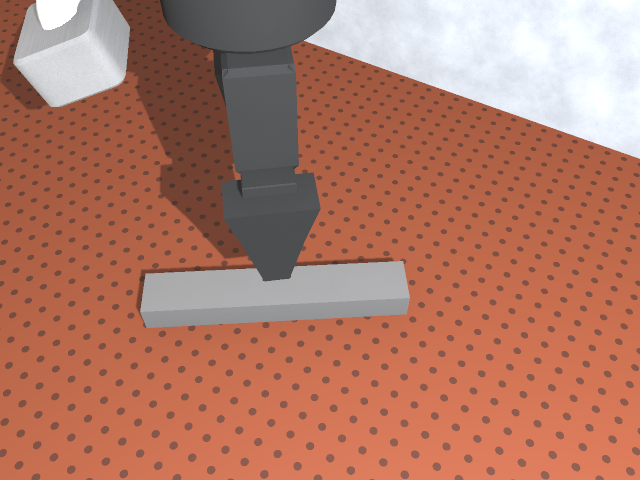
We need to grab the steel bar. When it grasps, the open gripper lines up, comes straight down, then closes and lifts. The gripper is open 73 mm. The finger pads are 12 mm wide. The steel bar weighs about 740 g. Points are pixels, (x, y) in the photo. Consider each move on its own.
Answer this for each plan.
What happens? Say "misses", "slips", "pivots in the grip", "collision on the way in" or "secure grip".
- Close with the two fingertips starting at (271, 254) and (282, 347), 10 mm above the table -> secure grip
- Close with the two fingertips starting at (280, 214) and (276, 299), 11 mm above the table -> collision on the way in
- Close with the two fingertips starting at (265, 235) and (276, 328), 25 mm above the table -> misses
